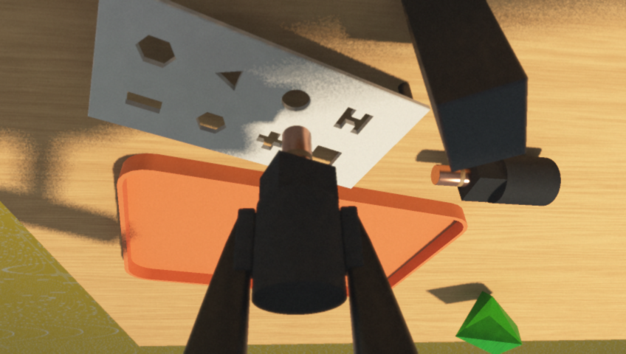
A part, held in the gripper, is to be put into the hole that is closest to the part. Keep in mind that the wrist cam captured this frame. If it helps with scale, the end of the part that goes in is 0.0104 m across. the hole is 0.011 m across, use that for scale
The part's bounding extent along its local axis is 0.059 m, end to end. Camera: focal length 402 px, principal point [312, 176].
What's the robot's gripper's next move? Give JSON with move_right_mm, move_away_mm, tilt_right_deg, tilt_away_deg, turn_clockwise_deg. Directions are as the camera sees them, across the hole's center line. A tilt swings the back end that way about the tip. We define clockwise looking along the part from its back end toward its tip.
{"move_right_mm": 0.0, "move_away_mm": 0.0, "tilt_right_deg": 0, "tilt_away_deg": 0, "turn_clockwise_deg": 0}
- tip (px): [296, 135]
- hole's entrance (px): [296, 101]
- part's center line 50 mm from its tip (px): [299, 267]
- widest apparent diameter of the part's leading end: 28 px
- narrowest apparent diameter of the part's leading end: 19 px
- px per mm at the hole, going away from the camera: 2.0
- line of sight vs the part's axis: 47°
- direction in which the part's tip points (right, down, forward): [-0.04, -0.80, 0.59]
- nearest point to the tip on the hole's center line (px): [296, 135]
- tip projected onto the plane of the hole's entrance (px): [296, 101]
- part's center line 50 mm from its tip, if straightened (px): [299, 267]
